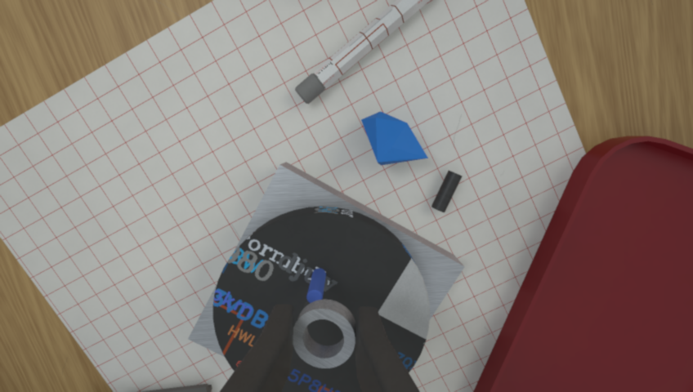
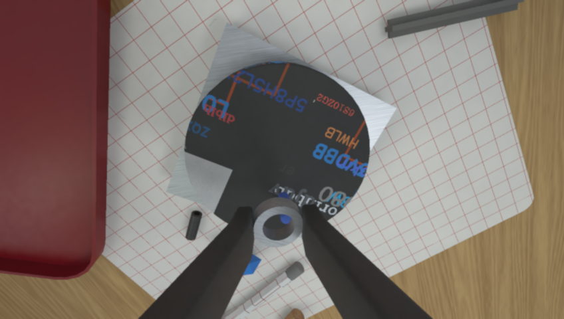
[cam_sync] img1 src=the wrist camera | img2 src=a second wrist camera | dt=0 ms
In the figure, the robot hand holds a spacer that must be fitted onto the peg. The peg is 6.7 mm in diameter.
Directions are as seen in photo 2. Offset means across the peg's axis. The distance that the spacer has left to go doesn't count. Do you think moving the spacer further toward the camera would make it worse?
Yes
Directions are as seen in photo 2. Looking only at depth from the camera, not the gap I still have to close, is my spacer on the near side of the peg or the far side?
It's on the near side.
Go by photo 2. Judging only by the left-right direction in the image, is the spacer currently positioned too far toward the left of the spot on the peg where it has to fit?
Yes
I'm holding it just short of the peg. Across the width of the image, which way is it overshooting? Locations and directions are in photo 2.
To the left.
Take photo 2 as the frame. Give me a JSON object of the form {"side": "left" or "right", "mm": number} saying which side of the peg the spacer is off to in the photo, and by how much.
{"side": "left", "mm": 5.3}
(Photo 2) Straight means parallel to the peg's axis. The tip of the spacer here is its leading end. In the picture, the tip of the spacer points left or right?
left
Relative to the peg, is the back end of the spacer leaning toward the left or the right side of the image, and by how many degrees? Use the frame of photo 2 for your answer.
Toward the right side, 5.0 degrees
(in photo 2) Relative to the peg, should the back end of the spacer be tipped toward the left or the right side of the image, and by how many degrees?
Toward the left side, 5.0 degrees
